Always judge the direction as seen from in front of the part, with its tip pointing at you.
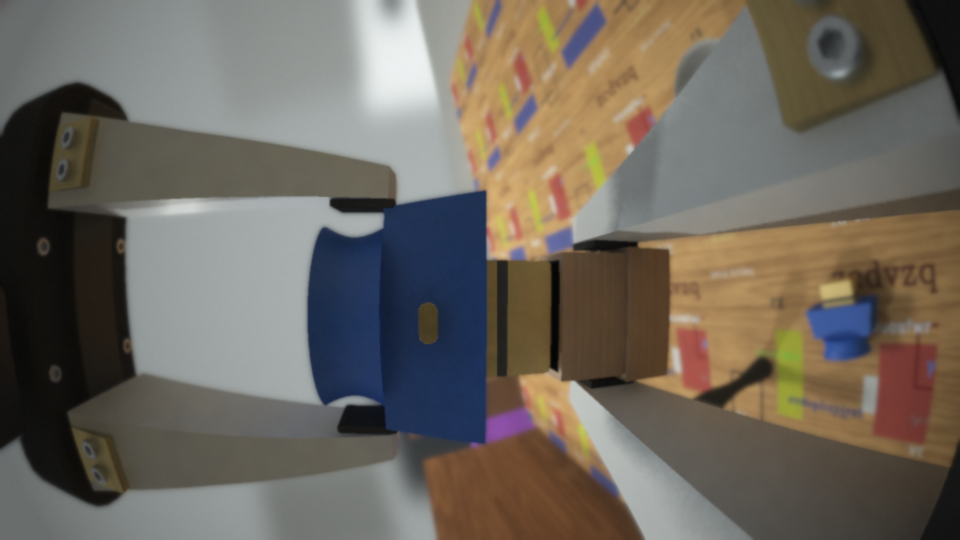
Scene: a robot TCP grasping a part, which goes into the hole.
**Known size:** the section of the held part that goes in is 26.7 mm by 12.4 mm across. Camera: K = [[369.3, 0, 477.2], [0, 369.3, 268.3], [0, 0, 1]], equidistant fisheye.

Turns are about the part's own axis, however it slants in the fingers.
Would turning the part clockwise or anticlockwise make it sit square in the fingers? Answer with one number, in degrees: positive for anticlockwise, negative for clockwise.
5
